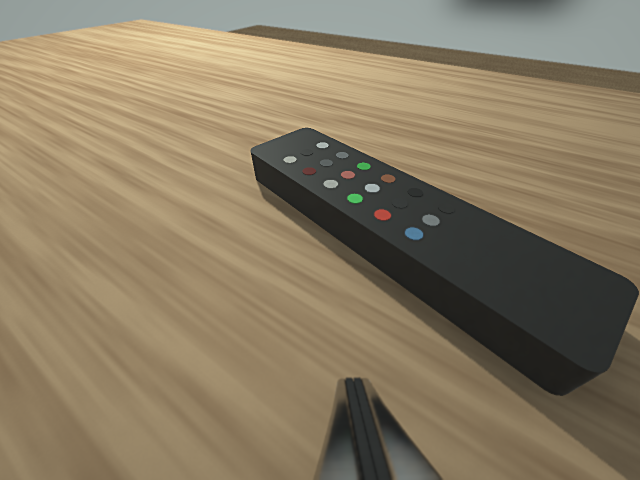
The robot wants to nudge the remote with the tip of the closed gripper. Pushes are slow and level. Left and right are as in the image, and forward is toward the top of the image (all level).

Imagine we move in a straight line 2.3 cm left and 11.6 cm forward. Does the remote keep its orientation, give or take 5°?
No

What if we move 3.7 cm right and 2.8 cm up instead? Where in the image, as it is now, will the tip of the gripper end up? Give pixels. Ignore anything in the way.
(519, 340)
